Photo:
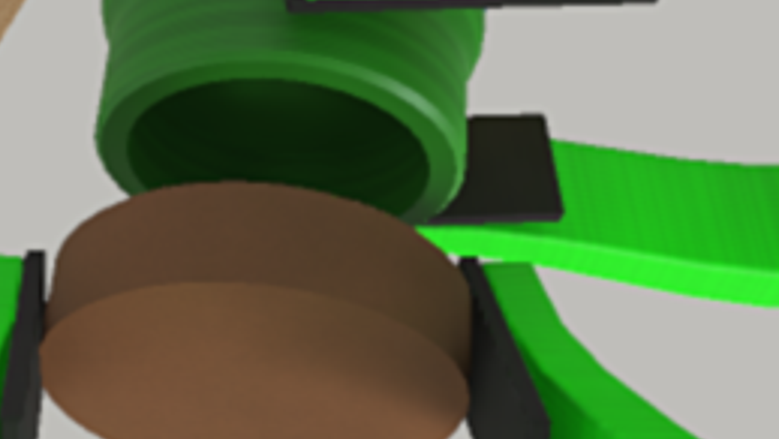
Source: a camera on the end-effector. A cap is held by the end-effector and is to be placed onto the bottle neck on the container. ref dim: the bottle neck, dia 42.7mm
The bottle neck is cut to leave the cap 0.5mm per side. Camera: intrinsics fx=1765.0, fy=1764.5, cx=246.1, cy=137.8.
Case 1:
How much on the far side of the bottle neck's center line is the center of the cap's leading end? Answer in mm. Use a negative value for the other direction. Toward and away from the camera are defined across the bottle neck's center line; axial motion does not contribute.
8.4

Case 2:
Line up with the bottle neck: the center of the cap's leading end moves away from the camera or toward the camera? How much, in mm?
8.4 mm toward

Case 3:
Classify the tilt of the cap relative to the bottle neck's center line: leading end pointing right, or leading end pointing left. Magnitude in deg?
0.2 deg left

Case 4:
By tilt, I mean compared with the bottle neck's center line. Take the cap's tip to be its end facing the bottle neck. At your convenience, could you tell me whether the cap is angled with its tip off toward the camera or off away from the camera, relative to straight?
Away

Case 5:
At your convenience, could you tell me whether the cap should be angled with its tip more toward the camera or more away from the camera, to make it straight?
Toward

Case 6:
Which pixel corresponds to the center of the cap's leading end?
(261, 296)

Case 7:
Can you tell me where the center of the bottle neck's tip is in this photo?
(277, 164)

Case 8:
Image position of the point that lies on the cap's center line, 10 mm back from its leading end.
(253, 374)

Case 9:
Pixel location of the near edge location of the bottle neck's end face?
(288, 63)

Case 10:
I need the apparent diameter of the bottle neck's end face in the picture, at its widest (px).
357

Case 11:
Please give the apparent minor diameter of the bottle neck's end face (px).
187

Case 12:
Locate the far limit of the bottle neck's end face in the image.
(268, 250)

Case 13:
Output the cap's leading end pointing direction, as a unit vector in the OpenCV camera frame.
[0.09, -0.82, 0.57]

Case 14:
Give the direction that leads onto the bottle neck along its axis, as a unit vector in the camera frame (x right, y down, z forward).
[0.10, -0.84, 0.54]

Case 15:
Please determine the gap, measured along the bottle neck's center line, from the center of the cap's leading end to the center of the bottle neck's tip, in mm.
12.6

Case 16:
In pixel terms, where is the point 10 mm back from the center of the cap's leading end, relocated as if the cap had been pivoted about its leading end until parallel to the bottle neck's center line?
(252, 375)

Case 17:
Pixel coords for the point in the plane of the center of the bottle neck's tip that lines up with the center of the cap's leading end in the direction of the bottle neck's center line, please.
(270, 201)
